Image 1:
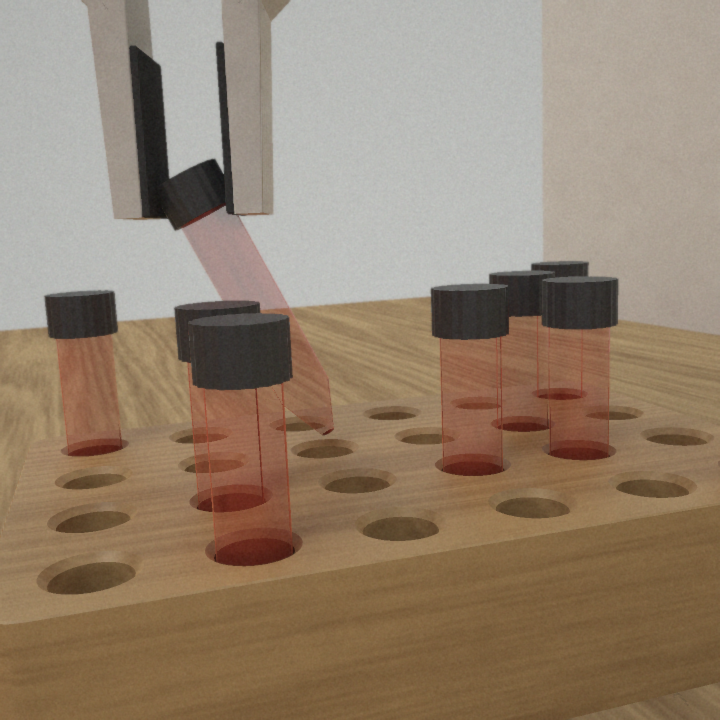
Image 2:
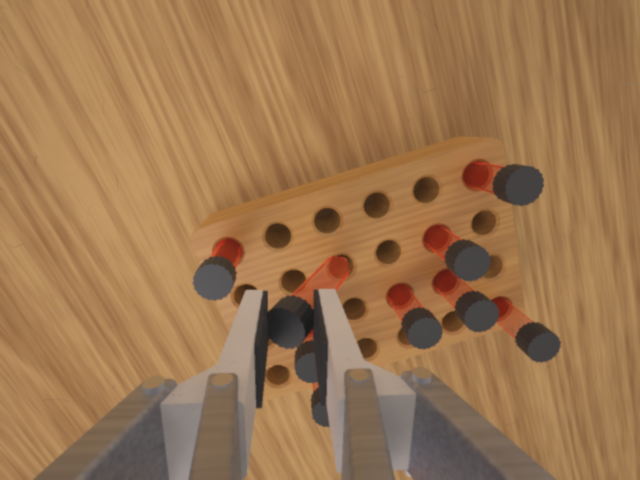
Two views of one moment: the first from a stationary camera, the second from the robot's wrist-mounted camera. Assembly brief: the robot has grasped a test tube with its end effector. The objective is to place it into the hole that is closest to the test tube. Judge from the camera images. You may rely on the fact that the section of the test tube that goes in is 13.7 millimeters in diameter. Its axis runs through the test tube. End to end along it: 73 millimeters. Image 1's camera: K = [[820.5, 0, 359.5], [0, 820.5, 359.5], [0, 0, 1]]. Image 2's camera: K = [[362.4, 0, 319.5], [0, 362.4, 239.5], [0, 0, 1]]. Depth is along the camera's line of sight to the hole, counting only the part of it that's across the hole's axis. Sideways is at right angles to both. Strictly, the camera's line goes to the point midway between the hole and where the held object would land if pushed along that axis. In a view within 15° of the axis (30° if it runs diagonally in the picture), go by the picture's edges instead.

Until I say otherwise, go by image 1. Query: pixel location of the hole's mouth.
[324, 448]
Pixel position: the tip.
[328, 432]
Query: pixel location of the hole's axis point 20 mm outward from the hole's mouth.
[320, 370]
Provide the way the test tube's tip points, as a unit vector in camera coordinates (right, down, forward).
[0.47, 0.86, 0.18]
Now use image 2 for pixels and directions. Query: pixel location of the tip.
[343, 260]
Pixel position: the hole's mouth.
[341, 267]
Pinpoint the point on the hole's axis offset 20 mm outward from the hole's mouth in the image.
[346, 282]
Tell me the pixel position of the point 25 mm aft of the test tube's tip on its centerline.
[328, 278]
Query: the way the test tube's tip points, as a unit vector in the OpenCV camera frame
[0.36, -0.29, 0.89]
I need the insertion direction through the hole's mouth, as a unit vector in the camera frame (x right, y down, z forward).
[-0.08, -0.29, 0.95]
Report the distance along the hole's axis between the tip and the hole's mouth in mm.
3 mm
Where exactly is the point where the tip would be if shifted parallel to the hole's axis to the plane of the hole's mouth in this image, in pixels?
[343, 258]
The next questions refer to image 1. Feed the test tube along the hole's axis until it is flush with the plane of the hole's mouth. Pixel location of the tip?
[328, 442]
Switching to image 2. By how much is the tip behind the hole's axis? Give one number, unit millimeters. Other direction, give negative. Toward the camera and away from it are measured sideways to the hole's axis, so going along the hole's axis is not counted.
-5
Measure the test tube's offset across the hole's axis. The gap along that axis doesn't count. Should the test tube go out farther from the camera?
Yes
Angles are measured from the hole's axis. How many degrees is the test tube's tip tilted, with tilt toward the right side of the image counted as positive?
24°
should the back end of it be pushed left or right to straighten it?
right
